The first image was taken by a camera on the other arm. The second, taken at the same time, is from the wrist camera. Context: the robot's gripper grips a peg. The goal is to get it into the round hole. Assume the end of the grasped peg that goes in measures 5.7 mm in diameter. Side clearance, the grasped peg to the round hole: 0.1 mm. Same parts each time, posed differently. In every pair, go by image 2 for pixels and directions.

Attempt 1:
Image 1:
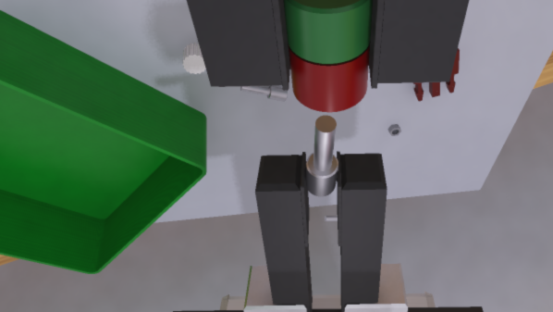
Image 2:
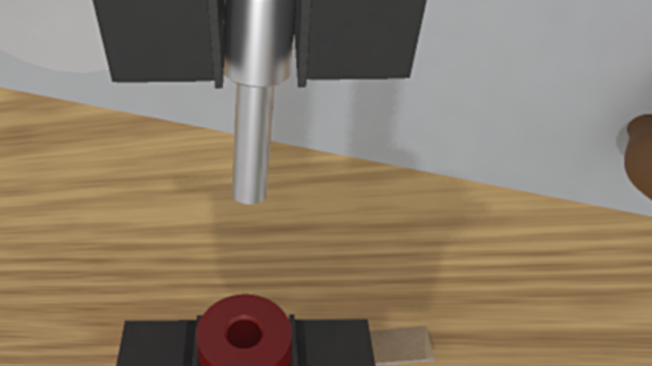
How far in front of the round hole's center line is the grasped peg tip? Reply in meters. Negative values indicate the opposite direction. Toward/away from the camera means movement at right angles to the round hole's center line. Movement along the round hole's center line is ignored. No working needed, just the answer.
-0.0093

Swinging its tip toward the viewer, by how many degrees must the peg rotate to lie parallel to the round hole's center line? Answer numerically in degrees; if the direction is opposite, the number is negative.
-7

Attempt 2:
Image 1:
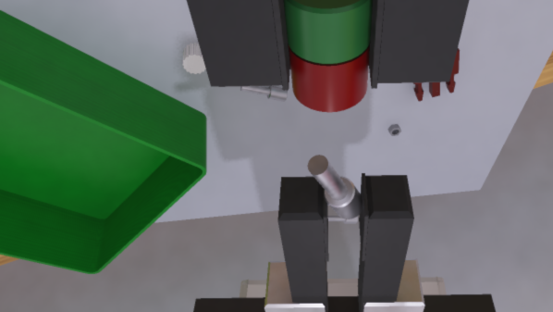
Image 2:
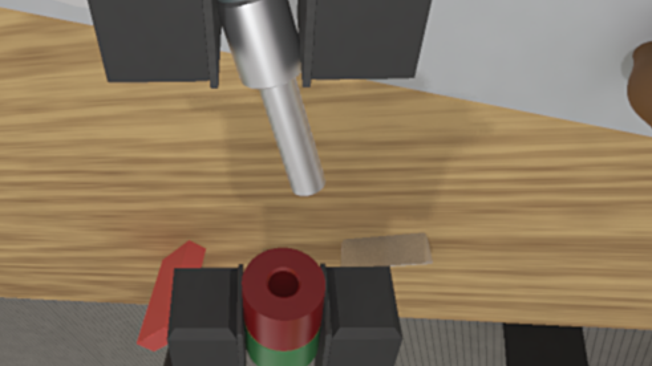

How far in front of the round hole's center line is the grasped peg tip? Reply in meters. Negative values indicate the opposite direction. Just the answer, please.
-0.0009

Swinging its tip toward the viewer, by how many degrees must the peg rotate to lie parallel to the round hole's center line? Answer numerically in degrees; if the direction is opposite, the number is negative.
-12
